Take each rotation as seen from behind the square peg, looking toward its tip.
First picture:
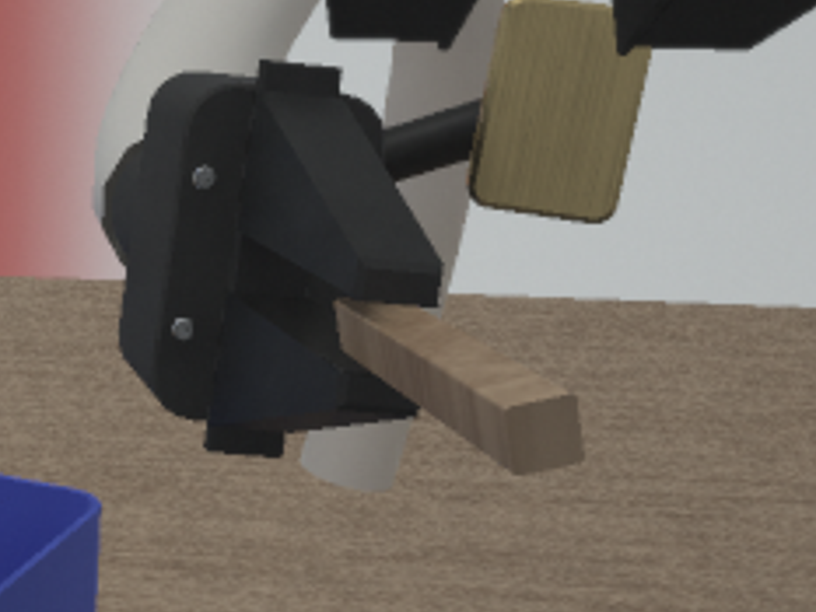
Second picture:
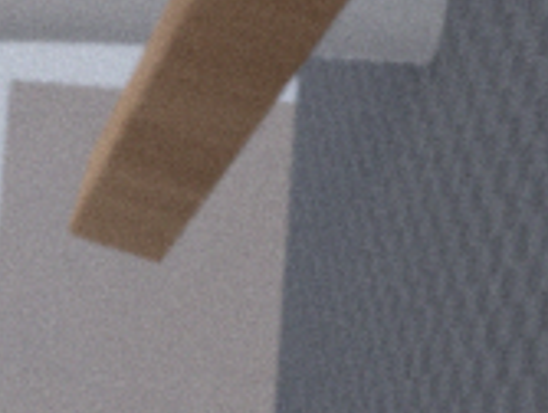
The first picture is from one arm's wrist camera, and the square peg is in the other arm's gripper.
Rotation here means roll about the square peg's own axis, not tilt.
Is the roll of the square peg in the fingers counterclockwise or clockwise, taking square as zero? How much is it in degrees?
Clockwise, 18°
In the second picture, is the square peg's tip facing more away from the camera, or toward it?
Away
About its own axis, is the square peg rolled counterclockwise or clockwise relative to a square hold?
Clockwise
